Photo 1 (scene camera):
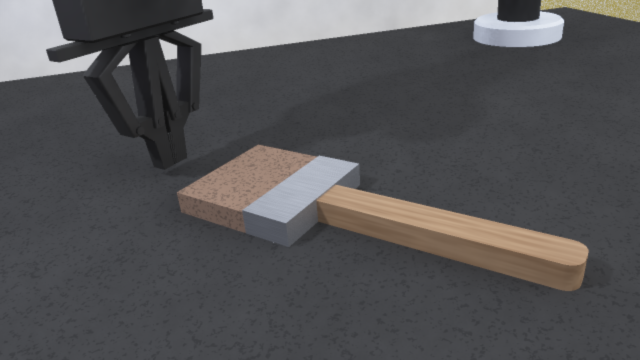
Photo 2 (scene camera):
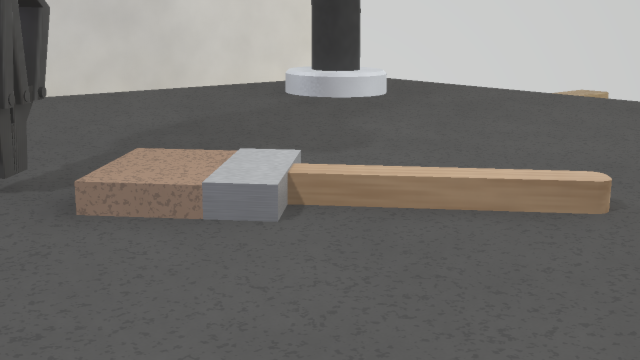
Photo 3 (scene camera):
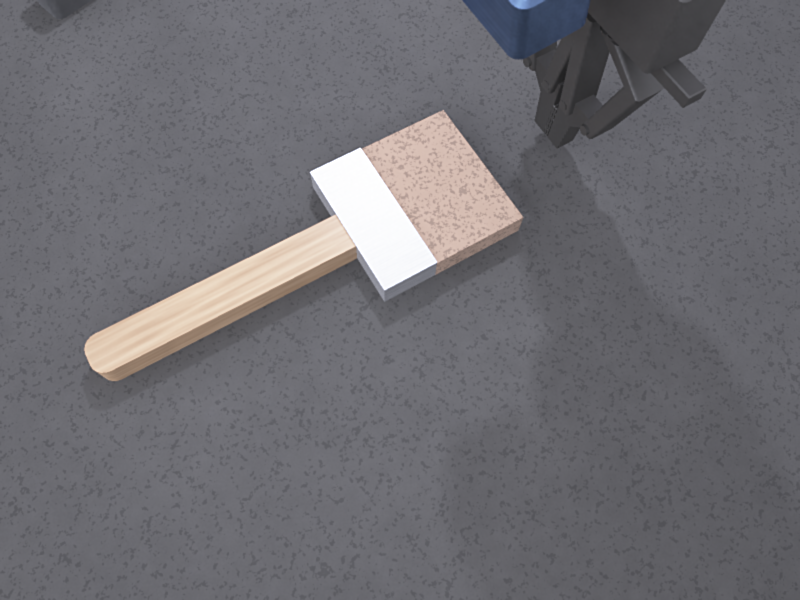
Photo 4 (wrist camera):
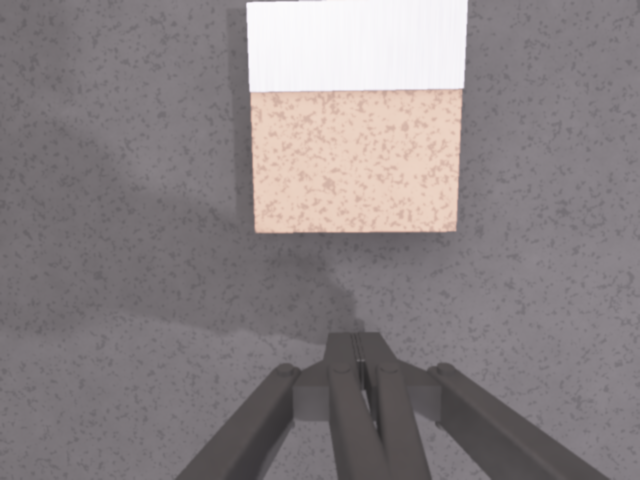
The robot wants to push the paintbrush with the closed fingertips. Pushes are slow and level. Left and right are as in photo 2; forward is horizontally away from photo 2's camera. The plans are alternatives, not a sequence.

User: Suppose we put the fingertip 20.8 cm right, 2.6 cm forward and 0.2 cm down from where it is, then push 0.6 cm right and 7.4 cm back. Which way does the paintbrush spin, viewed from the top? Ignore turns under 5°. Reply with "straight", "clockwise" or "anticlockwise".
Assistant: clockwise

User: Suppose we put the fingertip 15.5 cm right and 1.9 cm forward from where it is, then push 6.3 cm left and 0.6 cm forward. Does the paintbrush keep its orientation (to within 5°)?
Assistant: No.

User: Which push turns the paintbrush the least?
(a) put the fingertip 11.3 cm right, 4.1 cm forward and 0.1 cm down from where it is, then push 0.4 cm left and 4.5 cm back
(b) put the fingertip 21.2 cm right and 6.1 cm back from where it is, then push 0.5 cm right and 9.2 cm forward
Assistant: (a)

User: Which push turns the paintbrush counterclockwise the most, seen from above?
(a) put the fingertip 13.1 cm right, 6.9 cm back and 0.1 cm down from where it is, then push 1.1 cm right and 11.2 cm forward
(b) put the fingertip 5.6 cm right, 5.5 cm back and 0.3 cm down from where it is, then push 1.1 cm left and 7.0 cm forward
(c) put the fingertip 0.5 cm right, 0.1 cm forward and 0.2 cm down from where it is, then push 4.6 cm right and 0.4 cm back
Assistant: (a)
